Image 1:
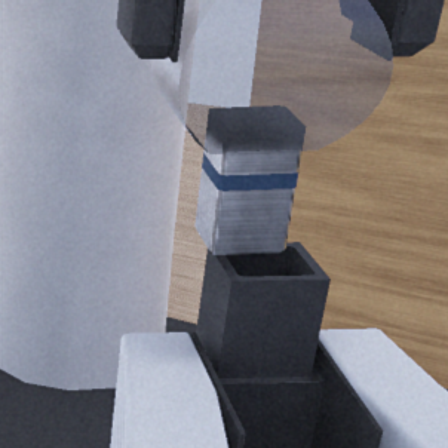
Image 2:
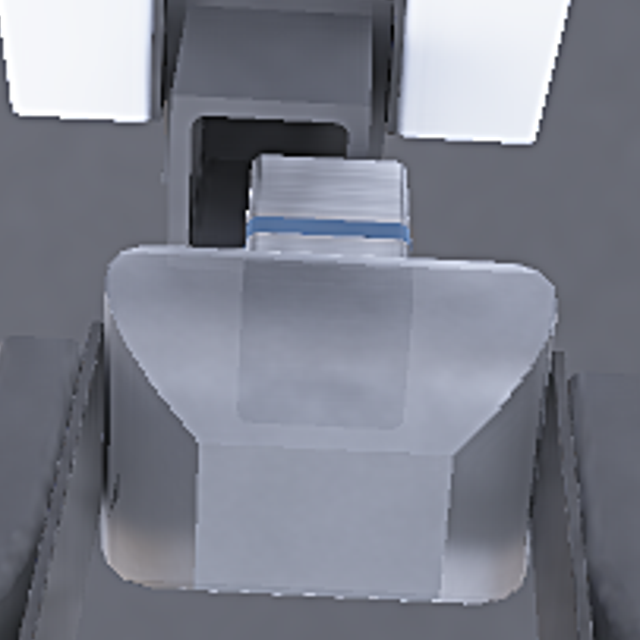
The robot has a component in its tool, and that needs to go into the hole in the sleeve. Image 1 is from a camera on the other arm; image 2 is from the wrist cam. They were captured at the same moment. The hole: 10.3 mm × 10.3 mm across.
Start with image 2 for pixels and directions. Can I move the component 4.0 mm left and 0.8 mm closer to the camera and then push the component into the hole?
Yes. It's already straight, so go ahead.
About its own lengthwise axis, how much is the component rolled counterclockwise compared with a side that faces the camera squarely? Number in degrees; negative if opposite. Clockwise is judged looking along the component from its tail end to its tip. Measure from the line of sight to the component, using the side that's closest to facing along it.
-2.3
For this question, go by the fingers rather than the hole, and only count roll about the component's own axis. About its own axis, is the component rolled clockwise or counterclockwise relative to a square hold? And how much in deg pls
0.0°
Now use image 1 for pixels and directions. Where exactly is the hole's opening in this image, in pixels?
[267, 260]
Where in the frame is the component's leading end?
[238, 240]
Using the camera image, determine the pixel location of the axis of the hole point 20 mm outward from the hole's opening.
[292, 113]
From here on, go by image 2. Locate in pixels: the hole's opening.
[267, 188]
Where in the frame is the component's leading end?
[325, 222]
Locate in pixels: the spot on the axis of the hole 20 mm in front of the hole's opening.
[252, 346]
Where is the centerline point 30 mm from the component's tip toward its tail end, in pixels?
[321, 483]
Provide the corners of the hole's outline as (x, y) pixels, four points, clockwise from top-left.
[191, 114], [348, 123], [340, 259], [187, 250]
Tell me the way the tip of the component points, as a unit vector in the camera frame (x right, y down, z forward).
[0.02, -0.47, 0.88]
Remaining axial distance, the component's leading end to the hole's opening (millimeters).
2.7 mm
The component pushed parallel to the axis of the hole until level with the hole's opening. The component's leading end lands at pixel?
[326, 203]
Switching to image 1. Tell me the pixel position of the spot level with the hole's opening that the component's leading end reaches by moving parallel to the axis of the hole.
[235, 258]
